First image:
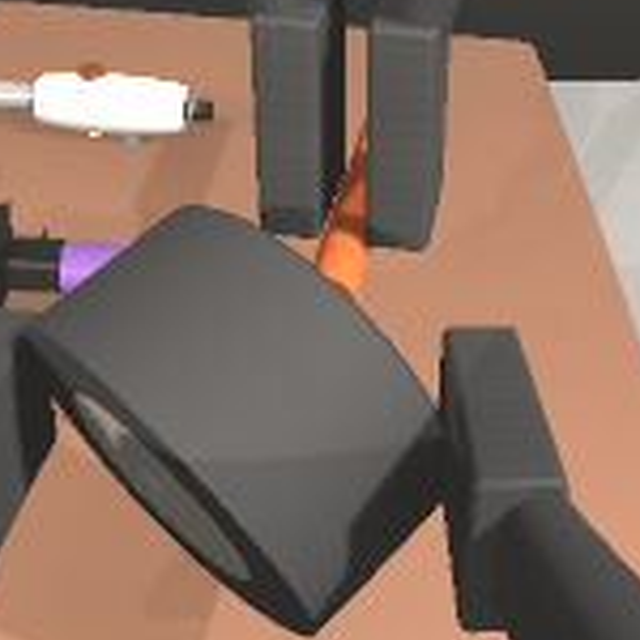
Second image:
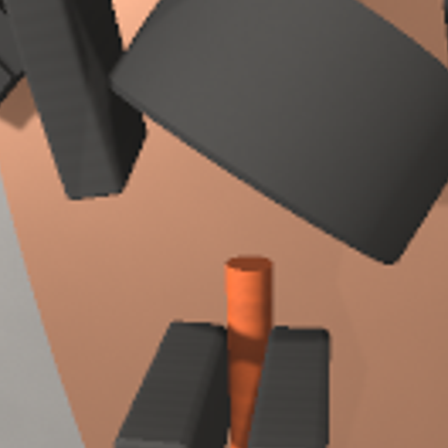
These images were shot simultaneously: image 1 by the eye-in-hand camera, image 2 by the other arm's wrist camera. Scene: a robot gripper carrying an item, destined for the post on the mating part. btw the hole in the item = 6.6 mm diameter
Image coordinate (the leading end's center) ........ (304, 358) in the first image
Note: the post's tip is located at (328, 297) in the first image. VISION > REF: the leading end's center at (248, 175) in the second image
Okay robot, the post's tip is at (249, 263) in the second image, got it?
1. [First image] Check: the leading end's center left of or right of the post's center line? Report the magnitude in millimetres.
0.3 mm left
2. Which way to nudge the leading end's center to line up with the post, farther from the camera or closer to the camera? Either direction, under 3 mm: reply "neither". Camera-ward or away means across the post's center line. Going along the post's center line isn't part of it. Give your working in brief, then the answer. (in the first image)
The first image: leading end at (304, 358), post at (328, 297)
The second image: leading end at (248, 175), post at (249, 263)
Let g be the gap along the axis, d the offset away from the first image's camera, and s the offset to the right in the first image
s ≈ -0.3 mm
In the first image it looks 6.8 mm out along the axis: 0.68 g + 0.73 d = 6.8
In the second image it looks 10.4 mm out along the axis: 0.95 g + 0.3 d + 0.12 s = 10.4
Solving: g = 11.4 mm, d = -1.3 mm
So: neither
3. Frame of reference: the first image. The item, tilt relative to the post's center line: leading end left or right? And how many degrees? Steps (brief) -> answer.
Leading end at (304, 358)
20 mm back along its center line: (162, 487)
If it were straight, that would be at (253, 508)
The difference has a component of 96.7 px left
At about 10.86 px/mm, that's 96.7 / 10.86 = 8.9 mm
Its tail end leans asin(8.9 / 20) = 26° that way, so its leading end points right
So: 26° right
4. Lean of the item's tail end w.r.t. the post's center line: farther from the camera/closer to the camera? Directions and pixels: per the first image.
Farther
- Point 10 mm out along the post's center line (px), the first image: (308, 358)
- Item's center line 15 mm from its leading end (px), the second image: (316, 70)
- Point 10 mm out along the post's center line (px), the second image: (249, 185)
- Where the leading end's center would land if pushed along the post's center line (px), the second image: (248, 266)
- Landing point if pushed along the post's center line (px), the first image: (328, 288)
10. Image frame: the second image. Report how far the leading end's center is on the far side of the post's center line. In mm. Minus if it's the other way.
-1.3
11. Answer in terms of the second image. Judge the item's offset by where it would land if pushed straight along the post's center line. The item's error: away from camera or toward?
Toward the camera.
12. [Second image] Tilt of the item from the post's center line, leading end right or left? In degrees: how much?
32° left
